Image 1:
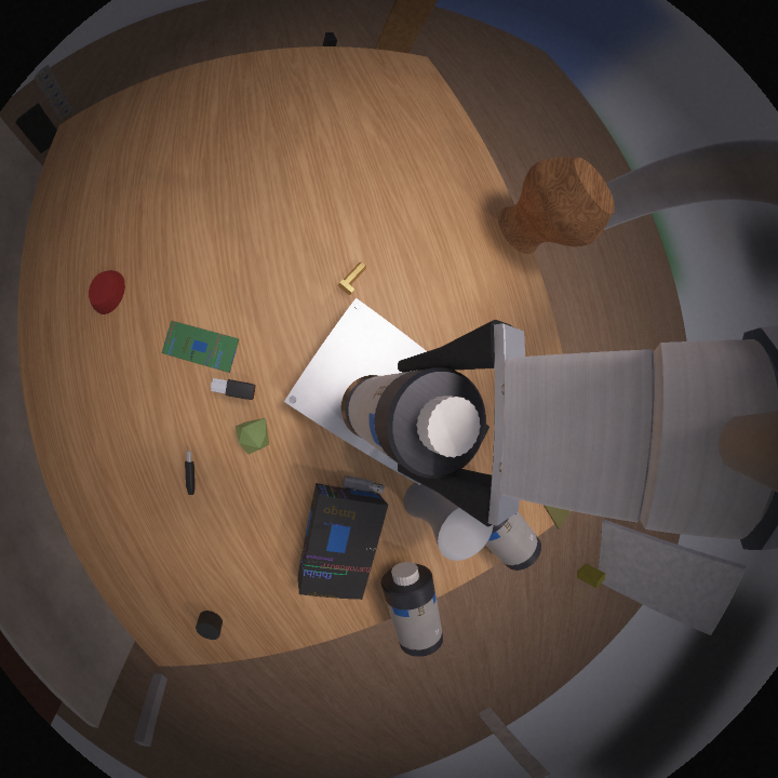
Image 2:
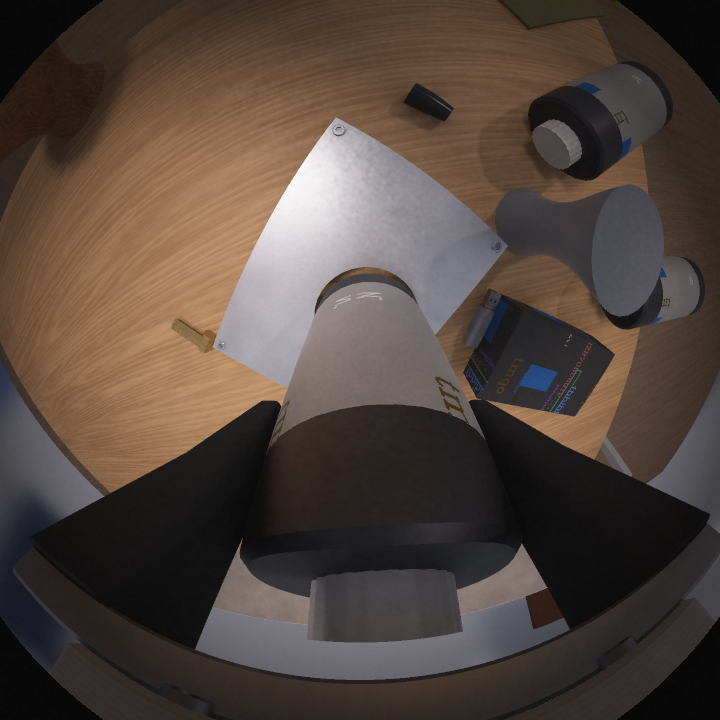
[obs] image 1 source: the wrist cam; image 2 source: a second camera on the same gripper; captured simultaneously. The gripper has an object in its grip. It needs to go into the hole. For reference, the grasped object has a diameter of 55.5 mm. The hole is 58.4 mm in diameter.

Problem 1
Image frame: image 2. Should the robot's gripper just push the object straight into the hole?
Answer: Yes. It's lined up and straight, so push it straight in.
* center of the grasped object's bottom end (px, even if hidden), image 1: [376, 408]
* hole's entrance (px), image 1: [373, 407]
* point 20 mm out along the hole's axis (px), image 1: [379, 409]
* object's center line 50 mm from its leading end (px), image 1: [395, 413]
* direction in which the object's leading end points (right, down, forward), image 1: [-0.31, 0.00, 0.95]
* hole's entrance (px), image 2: [366, 318]
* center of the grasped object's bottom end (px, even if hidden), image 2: [368, 323]
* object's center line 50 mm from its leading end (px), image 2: [372, 378]
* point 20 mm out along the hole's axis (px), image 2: [367, 334]
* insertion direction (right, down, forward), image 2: [0.00, -0.52, 0.85]
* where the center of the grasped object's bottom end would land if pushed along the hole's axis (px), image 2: [368, 318]
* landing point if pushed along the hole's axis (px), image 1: [373, 408]

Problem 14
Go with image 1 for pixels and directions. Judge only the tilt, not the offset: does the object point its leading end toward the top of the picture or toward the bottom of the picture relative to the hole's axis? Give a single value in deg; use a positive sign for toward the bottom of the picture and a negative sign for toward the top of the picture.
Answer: 0

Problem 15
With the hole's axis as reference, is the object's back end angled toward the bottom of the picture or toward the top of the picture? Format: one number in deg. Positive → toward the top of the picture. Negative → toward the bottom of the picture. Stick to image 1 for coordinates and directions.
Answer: 0
